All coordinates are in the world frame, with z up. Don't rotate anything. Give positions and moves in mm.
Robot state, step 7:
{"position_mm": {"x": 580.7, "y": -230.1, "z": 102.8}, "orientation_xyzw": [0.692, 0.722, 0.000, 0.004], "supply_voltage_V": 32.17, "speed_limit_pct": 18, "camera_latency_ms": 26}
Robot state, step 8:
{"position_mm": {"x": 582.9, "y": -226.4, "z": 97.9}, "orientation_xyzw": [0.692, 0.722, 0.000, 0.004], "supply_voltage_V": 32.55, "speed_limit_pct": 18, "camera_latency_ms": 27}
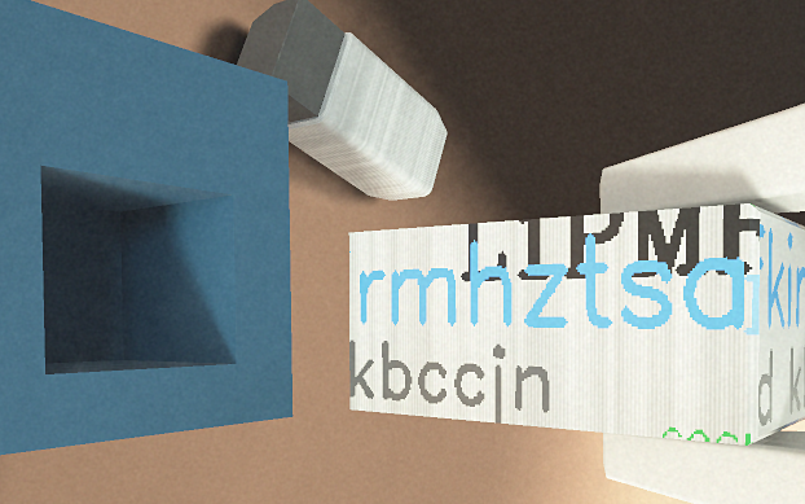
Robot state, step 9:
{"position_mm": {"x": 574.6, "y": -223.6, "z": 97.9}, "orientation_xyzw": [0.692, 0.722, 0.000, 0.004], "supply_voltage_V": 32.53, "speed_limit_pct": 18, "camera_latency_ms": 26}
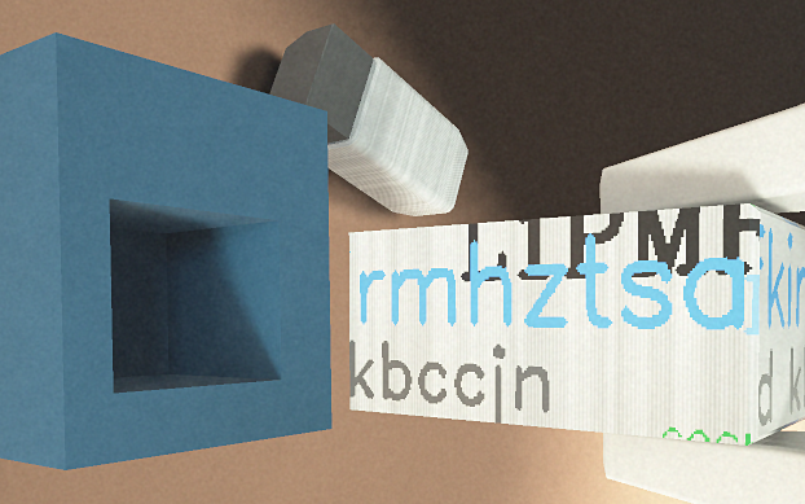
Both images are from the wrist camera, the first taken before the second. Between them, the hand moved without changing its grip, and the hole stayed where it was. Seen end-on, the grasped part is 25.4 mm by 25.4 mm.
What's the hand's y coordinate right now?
-223.6 mm
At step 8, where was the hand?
{"x": 582.9, "y": -226.4, "z": 97.9}
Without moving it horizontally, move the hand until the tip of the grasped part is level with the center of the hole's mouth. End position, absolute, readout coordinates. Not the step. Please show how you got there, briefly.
Now at {"x": 574.6, "y": -223.6, "z": 97.9}
Move by {"x": 0.0, "y": 0.0, "z": -23.7}
x: 574.6 + 0.0 = 574.6
y: -223.6 + 0.0 = -223.6
z: 97.9 - 23.7 = 74.2
=> {"x": 574.6, "y": -223.6, "z": 74.2}
